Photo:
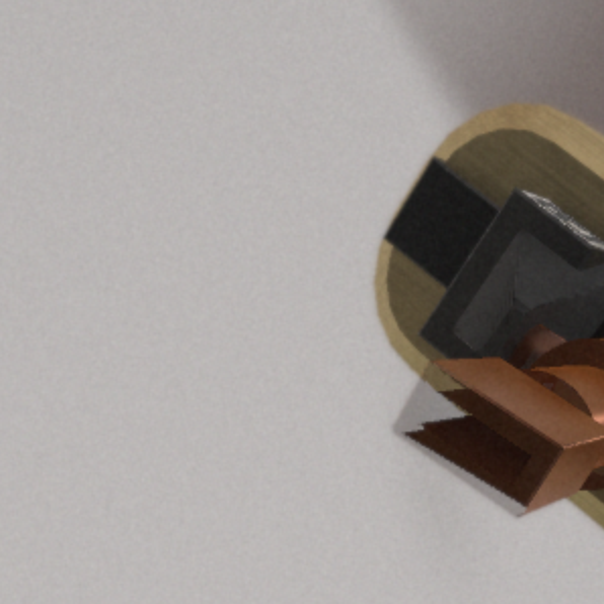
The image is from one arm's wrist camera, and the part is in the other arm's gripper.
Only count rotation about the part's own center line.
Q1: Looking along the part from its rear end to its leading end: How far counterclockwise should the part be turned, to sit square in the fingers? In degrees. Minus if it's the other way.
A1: +5

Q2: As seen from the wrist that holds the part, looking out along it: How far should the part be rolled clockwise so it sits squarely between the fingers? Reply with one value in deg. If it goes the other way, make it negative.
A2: -5

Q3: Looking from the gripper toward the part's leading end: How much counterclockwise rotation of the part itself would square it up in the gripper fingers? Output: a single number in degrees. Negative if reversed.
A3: +5

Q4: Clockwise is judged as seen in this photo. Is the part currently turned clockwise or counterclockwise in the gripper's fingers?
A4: counterclockwise
